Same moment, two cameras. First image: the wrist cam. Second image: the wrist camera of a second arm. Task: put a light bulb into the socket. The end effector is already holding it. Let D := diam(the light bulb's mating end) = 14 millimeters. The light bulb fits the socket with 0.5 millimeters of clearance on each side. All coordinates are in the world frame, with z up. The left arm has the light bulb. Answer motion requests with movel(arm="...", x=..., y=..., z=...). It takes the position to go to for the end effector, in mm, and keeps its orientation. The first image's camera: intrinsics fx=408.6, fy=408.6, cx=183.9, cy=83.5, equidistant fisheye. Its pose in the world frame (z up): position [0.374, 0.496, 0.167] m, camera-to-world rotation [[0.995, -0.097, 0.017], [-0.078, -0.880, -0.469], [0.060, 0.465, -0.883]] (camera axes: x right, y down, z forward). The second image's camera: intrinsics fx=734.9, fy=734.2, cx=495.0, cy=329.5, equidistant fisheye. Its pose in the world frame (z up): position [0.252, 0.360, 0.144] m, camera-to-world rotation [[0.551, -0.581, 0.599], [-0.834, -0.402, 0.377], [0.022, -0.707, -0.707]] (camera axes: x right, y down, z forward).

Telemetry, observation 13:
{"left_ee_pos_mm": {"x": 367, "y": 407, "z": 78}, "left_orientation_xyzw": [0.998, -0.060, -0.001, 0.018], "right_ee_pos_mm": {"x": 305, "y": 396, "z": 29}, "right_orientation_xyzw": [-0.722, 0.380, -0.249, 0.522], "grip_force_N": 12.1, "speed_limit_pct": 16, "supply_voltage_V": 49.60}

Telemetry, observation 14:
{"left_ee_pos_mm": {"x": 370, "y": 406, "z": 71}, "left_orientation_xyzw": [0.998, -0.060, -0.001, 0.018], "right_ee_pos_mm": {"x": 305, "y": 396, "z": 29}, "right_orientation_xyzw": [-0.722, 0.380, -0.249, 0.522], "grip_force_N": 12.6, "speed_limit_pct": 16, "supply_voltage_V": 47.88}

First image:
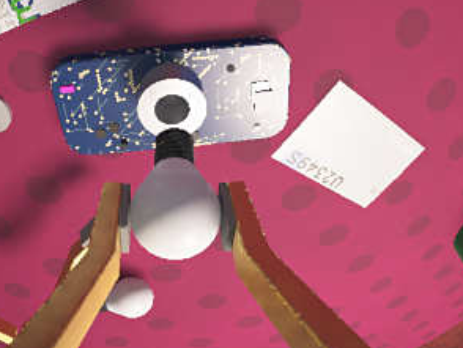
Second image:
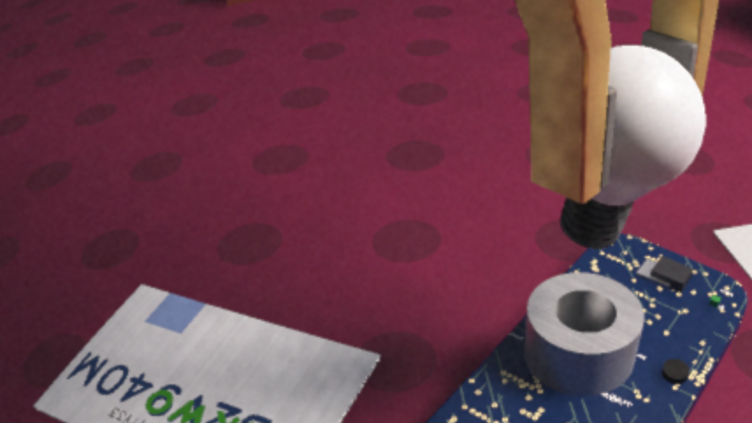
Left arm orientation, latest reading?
[0.998, -0.060, -0.001, 0.018]
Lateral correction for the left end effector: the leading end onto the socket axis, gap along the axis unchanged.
movel(arm="left", x=370, y=404, z=71)
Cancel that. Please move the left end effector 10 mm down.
movel(arm="left", x=370, y=406, z=61)
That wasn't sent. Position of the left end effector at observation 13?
{"x": 367, "y": 407, "z": 78}
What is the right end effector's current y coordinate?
396
